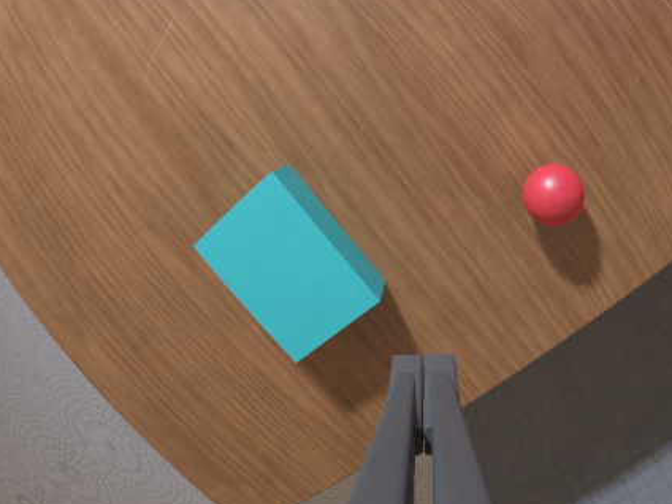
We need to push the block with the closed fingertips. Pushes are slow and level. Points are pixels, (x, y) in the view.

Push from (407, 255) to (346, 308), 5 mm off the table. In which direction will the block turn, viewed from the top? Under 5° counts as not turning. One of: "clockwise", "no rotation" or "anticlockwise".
clockwise
